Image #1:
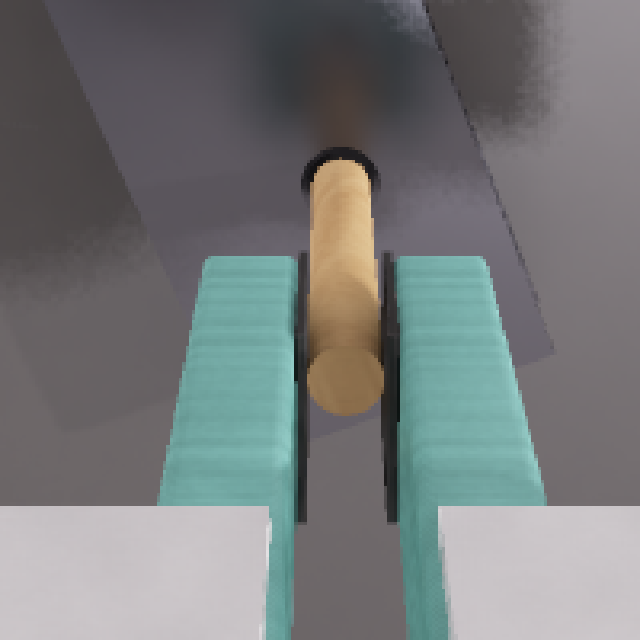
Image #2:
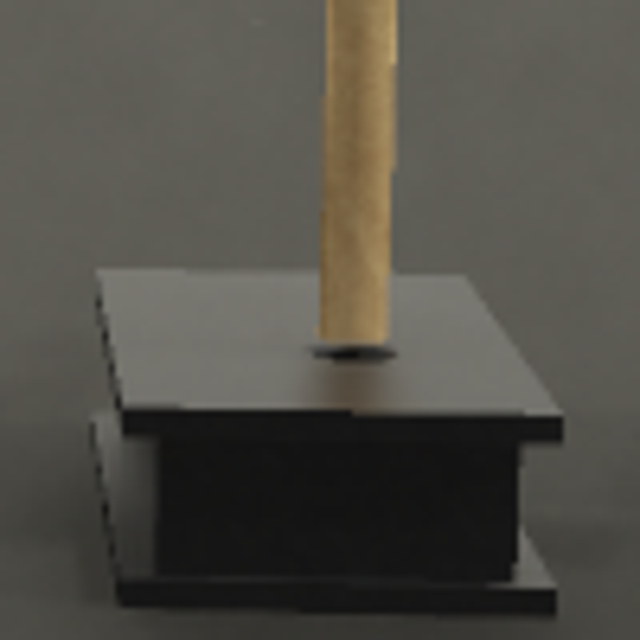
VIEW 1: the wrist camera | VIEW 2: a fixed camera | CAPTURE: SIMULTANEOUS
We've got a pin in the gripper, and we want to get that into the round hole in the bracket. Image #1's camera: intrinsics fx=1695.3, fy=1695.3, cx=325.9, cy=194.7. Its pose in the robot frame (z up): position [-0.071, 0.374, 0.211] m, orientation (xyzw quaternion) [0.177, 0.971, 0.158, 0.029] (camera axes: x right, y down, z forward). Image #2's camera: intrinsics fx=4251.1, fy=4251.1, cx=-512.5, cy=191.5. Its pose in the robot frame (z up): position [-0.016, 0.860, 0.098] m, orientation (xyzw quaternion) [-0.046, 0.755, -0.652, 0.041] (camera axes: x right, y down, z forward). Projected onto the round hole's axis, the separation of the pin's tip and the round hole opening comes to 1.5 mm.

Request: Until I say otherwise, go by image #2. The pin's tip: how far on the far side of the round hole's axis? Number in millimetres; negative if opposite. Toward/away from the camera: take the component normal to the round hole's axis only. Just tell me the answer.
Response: 0
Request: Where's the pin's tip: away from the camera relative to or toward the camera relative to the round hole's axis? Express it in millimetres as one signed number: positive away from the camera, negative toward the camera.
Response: 0
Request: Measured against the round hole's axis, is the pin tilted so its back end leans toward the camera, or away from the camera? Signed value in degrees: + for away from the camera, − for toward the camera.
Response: 0
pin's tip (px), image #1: (340, 186)
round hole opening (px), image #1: (340, 184)
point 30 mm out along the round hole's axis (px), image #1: (342, 275)
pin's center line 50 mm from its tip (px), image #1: (345, 359)
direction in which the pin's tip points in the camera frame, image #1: [0.00, -0.32, 0.95]
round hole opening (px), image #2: (351, 352)
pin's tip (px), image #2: (352, 337)
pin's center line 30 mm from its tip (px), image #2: (361, 39)
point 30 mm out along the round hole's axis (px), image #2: (359, 55)
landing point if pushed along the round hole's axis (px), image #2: (352, 352)
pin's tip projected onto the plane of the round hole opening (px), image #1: (340, 182)
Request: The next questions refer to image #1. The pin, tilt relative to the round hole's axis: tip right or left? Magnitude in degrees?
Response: 0 degrees
